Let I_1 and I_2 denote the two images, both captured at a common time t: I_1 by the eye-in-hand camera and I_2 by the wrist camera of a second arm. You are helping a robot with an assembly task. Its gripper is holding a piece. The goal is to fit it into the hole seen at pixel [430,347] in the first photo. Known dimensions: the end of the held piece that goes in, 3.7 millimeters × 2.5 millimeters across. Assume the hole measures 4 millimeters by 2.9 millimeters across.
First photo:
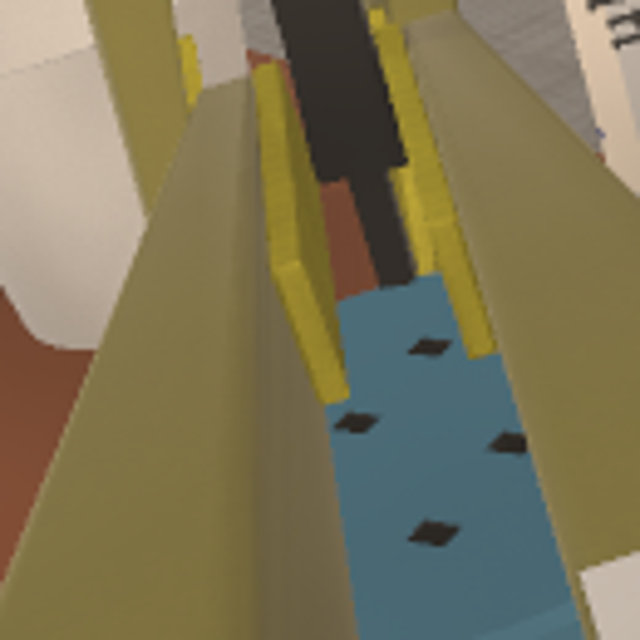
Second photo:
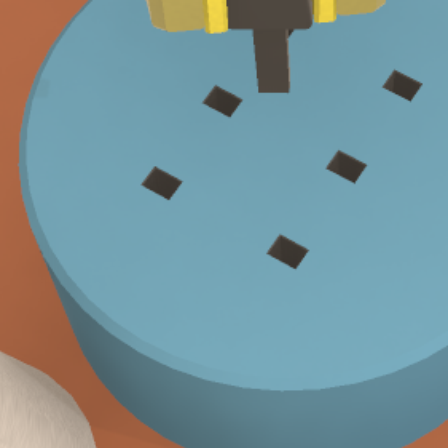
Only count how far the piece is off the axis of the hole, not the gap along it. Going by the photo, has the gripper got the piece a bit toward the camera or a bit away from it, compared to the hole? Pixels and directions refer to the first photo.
A bit toward the camera, 13.5 mm.
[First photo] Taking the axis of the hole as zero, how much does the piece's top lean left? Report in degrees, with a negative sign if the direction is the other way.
-0.7
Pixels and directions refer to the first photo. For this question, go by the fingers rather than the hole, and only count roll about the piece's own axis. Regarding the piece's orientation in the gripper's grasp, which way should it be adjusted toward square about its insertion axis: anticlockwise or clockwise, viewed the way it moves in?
Anticlockwise
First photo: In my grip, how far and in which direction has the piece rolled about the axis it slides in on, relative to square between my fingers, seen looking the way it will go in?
8.8° clockwise
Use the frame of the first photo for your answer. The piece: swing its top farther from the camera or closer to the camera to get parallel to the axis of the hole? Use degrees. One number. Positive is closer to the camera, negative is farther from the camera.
-1.1
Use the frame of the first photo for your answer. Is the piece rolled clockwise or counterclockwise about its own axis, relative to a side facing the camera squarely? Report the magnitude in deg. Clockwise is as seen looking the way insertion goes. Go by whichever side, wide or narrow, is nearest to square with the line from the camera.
Can't tell exactly from this view: probably between 29.0 deg clockwise and 32.0 deg counterclockwise. I'd look again from closer, or from another side.
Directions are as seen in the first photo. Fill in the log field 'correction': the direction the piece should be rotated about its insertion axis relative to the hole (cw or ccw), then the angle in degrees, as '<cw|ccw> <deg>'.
cw 30.2
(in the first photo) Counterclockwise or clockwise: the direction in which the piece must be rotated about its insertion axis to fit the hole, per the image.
clockwise
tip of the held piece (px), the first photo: (399, 280)
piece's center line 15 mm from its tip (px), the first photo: (359, 145)
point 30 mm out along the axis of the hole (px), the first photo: (354, 100)
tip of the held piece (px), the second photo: (274, 84)
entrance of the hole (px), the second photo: (287, 251)
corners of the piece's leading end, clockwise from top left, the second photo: (259, 75), (290, 75), (289, 93), (258, 93)
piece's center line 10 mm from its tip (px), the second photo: (270, 28)
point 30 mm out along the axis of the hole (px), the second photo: (280, 111)
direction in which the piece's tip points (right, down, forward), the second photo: [0.01, 0.35, 0.94]
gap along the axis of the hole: 15.8 mm
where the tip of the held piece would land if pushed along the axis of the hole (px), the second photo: (278, 158)
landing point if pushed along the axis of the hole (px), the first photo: (439, 411)
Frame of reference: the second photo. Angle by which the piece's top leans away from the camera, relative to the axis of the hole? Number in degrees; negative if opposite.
1.0
